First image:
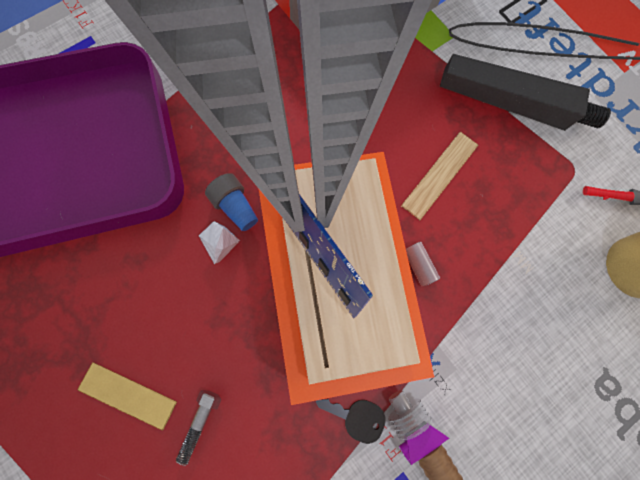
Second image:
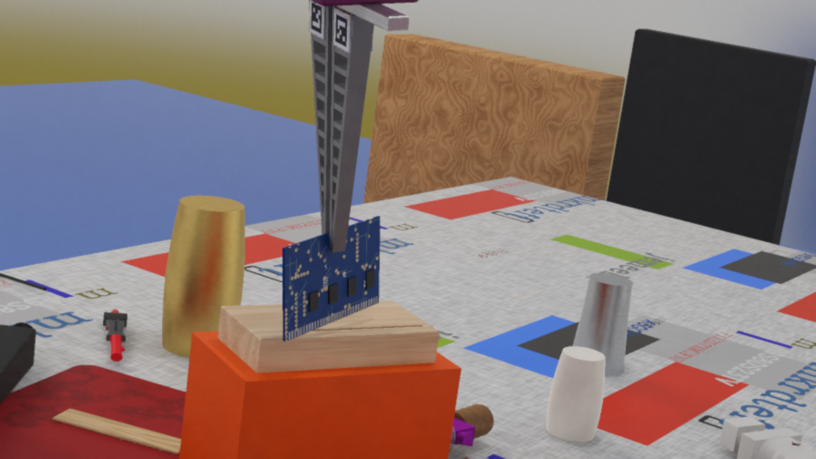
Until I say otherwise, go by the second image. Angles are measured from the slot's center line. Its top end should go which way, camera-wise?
Away from the camera.
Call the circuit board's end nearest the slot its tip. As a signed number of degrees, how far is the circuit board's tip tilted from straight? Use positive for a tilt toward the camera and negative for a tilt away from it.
-3°
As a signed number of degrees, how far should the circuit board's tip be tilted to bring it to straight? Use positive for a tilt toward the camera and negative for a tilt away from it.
+3°
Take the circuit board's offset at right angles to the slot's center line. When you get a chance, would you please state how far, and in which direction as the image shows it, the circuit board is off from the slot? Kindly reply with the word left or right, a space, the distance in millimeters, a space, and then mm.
left 13 mm
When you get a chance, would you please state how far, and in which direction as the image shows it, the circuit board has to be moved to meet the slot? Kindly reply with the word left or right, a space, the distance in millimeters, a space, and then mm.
right 13 mm
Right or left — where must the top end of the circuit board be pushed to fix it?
It must be pushed to the right.
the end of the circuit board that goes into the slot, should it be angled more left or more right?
left
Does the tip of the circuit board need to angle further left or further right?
Further left
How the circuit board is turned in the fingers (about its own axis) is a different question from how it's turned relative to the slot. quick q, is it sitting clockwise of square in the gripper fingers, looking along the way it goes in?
no
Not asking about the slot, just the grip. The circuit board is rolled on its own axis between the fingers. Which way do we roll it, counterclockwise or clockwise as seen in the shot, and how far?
Clockwise, 27°
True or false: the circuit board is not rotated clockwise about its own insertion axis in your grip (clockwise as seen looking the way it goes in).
True
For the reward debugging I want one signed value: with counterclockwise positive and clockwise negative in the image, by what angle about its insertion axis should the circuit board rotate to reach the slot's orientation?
-24°
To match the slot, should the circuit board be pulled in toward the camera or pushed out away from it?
Pushed out
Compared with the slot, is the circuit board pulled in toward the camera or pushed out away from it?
Pulled in
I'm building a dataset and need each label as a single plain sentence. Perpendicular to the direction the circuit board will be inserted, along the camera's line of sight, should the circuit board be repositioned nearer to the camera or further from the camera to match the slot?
It should be repositioned further from the camera.
